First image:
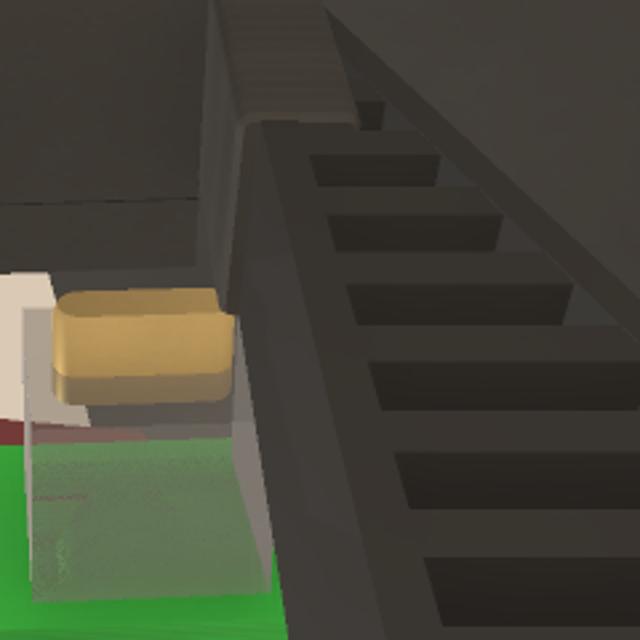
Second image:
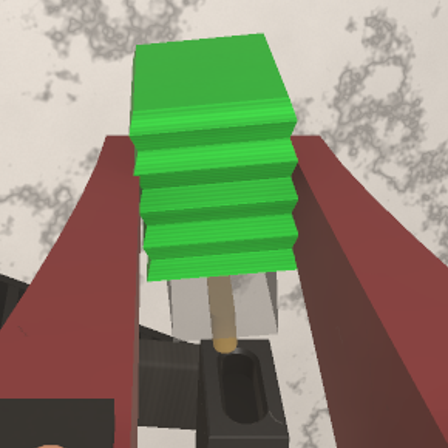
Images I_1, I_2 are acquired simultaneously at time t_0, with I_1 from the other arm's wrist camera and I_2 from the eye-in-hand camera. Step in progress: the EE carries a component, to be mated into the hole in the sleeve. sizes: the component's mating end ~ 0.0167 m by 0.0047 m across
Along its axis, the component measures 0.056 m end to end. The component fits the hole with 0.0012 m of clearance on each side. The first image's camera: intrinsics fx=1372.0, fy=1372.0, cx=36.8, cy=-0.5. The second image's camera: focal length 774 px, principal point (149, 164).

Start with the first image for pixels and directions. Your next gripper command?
Tilt the component's back end 5.9° away from the viewer, pivoting on its tip. Move the component 9.8 mm to the left and 2.3 mm away from the viewer. Then guide it straight in.
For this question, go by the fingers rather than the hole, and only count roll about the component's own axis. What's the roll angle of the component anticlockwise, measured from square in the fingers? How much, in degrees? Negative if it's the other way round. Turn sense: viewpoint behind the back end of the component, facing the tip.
0.0
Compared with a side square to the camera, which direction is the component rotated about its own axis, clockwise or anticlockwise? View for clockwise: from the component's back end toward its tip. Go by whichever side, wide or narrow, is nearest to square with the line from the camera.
clockwise
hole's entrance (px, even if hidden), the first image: (37, 227)
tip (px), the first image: (143, 302)
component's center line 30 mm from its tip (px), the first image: (138, 569)
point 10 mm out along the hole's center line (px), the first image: (37, 316)
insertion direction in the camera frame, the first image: [-0.01, -0.91, -0.42]
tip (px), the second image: (222, 326)
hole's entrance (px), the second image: (241, 383)
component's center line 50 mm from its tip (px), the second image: (206, 100)
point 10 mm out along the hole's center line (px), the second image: (244, 344)
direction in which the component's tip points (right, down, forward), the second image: [0.10, 0.88, 0.47]
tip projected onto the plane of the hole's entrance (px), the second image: (221, 350)
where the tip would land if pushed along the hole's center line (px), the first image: (145, 244)
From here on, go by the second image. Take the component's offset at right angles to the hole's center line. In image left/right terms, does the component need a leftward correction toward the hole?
No
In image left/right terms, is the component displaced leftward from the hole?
Yes
